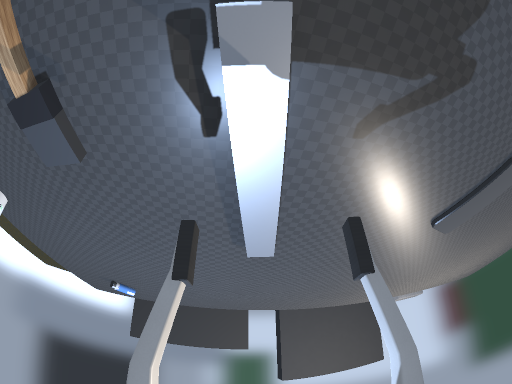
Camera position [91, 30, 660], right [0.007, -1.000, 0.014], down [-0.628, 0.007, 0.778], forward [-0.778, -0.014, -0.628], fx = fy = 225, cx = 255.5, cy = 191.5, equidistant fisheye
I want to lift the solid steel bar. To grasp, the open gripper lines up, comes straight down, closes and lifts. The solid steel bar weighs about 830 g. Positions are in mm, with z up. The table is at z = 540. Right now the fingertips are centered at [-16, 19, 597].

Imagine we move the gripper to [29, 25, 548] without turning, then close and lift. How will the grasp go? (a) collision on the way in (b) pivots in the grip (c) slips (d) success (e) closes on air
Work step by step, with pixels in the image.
Open fingertips: [186, 108] and [333, 107]
Their height above the table: 8 mm
Way in: clear.
The fingers overlap it by 5 mm from their tips.
Width at the pads: 32 mm
Once gripped, the pads press on it head-on.
Weight: about 830 g
Center of mass: [259, 185], 71 mm horizontally from the middle of where it's gripped
That's more twist than the pads can resist.
Answer: b

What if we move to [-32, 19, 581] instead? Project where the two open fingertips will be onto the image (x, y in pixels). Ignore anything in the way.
[205, 216] and [331, 214]

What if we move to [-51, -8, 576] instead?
[247, 224] and [354, 221]

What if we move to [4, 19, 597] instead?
[189, 204] and [356, 201]

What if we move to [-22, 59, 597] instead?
[139, 228] and [275, 229]
